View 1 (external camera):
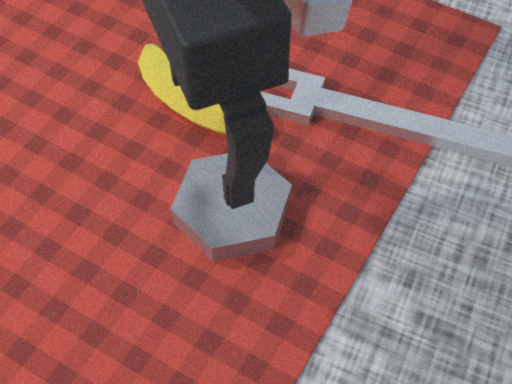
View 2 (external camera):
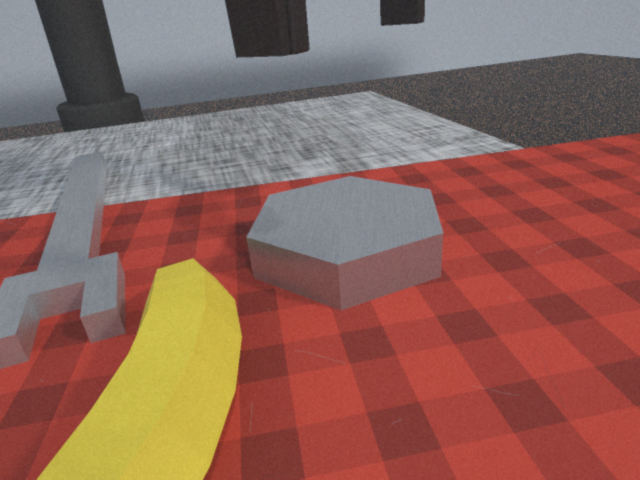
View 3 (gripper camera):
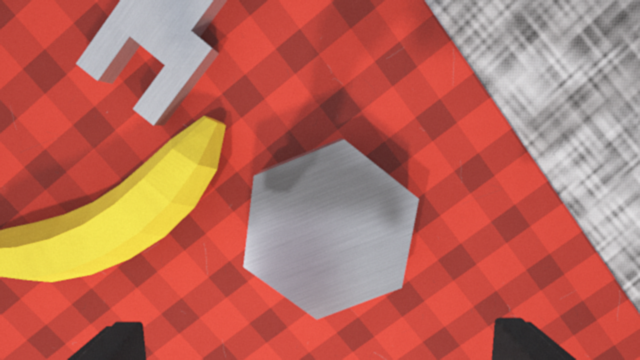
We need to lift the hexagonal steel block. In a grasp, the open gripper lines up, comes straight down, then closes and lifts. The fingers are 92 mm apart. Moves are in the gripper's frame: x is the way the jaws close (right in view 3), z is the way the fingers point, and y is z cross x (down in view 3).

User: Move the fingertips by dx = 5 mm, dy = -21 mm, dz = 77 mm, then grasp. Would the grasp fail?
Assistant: No
